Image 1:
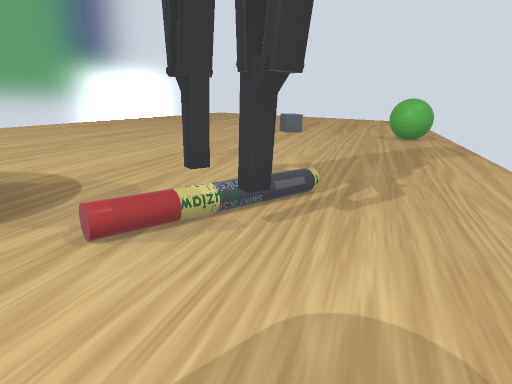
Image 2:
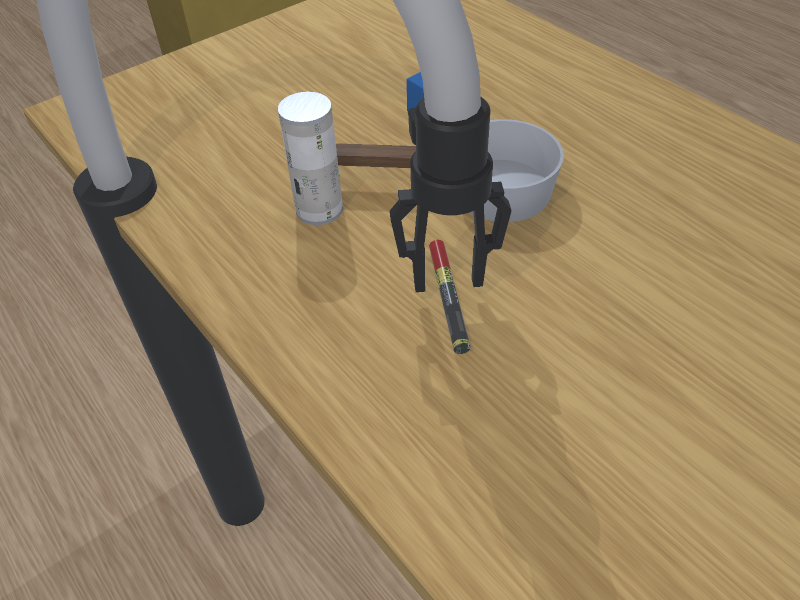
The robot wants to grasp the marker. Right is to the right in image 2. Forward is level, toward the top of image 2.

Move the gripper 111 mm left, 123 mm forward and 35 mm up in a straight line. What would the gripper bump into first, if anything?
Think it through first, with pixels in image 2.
Path of the gripper's tip: (448, 284) to (339, 179)
Height above the table: 19 mm to 54 mm
After 148 mm, a finger hits the can at (308, 145).
Answer: The can
